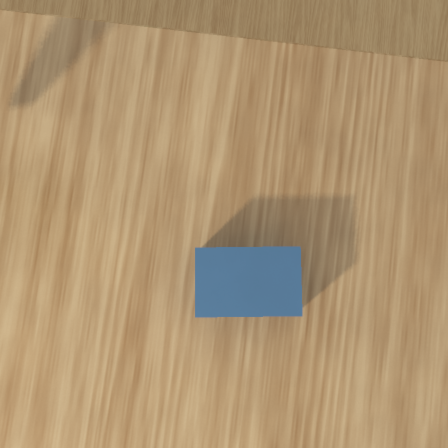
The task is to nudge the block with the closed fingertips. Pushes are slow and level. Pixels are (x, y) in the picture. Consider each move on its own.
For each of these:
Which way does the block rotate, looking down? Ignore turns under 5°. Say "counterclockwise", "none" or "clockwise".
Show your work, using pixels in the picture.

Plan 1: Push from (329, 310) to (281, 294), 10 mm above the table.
Center of mass: (247, 281)
Looking along the push, its line passes 1 mm left of the center of mass.
That leaves almost no lever to turn it.
Answer: none

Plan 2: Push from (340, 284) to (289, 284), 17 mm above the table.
Center of mass: (247, 281)
Looking along the push, its line passes 2 mm left of the center of mass.
That leaves almost no lever to turn it.
Answer: none
